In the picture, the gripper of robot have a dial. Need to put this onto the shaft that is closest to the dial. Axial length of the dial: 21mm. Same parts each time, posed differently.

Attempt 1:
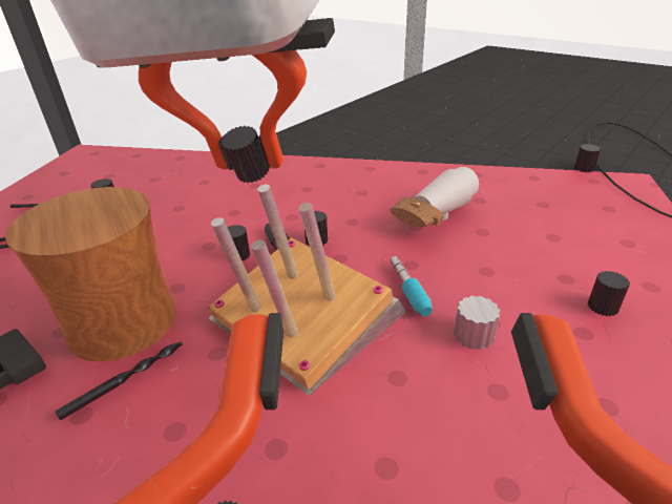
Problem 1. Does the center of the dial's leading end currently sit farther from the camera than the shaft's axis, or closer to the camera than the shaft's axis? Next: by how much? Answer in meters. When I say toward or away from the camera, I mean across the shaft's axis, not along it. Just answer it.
0.001 m closer
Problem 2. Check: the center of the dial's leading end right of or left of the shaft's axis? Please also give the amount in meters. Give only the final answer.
0.002 m left
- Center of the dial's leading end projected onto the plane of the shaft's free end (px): x=260, y=190

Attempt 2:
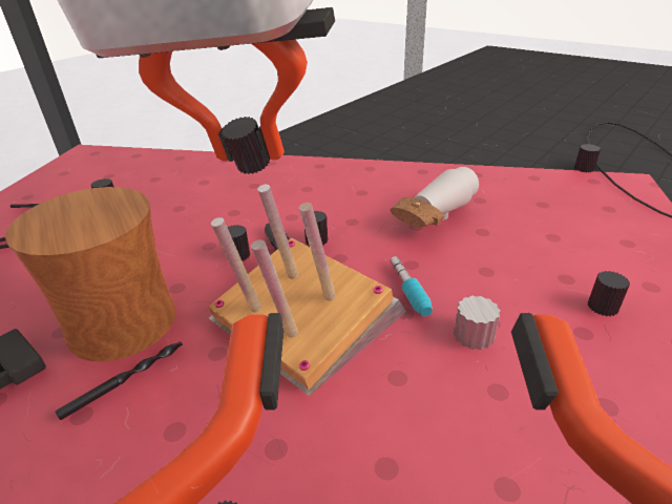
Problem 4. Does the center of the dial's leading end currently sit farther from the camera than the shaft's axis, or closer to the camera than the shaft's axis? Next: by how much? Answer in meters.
0.001 m farther
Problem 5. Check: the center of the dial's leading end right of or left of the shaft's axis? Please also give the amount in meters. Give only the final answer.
0.001 m left
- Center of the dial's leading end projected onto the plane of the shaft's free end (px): x=262, y=187

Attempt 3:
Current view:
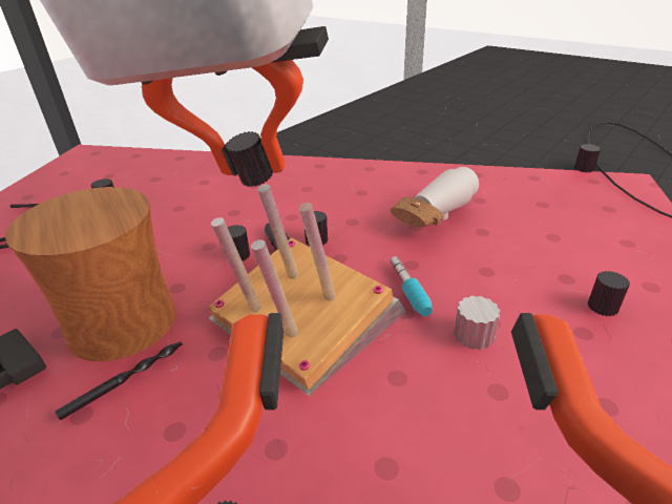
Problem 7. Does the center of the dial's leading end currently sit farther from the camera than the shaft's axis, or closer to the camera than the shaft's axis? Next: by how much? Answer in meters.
0.002 m farther
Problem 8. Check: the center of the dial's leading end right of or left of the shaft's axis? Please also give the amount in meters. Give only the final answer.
0.001 m left
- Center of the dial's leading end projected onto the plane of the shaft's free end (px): x=260, y=187

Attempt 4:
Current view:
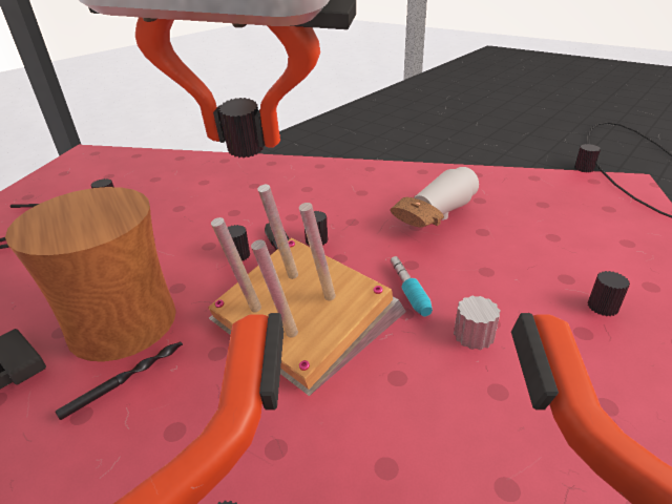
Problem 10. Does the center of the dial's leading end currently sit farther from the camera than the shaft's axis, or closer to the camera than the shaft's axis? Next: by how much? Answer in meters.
0.003 m closer
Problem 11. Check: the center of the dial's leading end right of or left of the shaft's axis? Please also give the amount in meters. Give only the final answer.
0.002 m left
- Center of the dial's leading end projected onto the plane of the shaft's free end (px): x=261, y=192

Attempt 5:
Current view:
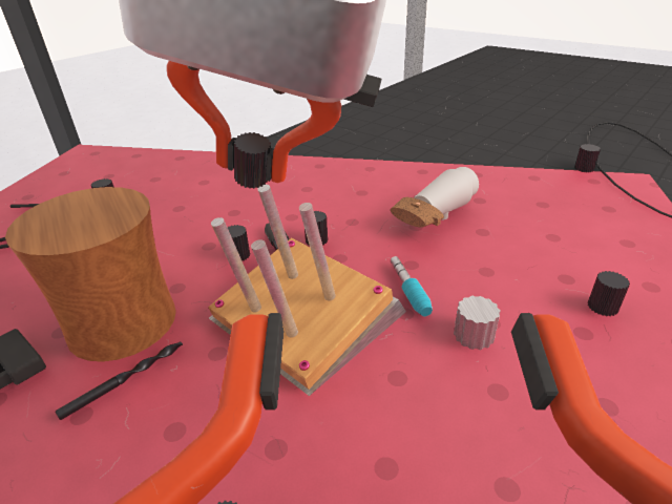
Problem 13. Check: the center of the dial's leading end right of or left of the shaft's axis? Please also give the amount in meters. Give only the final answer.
0.004 m left
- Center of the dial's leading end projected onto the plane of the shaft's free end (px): x=255, y=190
